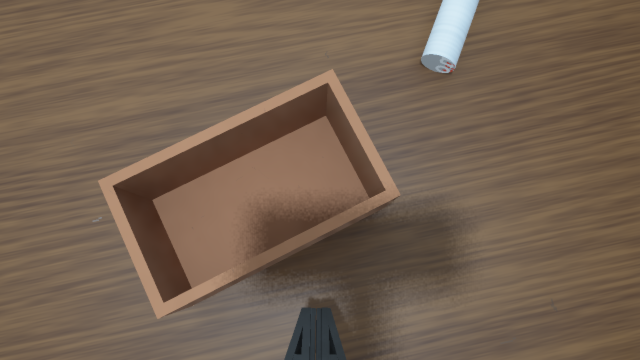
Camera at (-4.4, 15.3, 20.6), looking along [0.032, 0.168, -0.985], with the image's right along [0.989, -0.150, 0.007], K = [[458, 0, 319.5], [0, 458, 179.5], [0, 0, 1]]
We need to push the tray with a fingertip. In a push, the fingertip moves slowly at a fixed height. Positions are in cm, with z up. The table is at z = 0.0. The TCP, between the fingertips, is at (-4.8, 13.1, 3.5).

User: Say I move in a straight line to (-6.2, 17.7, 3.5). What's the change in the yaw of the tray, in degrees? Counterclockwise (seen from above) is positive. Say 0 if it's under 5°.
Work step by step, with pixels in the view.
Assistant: The push goes from (315, 321) to (260, 201).
In the view, it goes mostly up.
The center of mass is at (258, 197). Projected to the push's height, it's at (252, 191).
The push's line passes through the center of mass.
Pushing up, through the center of mass, slides it with almost no turn.
Answer: 0
